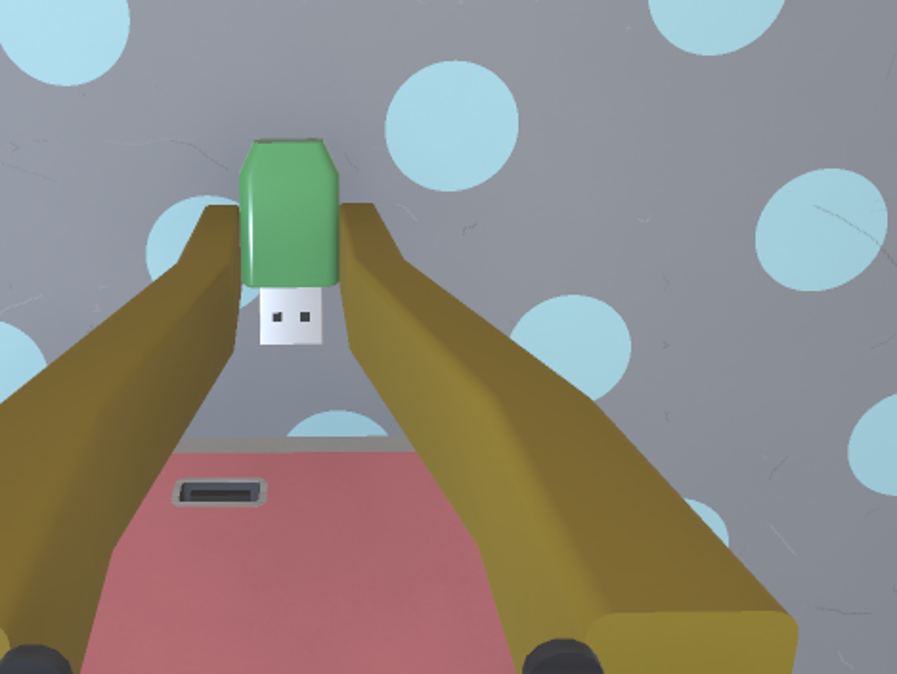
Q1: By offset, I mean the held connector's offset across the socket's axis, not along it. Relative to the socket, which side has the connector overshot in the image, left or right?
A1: Right

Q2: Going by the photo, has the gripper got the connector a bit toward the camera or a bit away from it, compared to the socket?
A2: A bit away from the camera, 34 mm.

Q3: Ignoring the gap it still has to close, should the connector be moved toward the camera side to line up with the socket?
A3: Yes

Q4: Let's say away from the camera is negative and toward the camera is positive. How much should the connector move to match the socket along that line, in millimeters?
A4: +34 mm

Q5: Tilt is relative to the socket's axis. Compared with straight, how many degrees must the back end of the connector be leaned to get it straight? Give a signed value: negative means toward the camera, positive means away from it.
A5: -5°
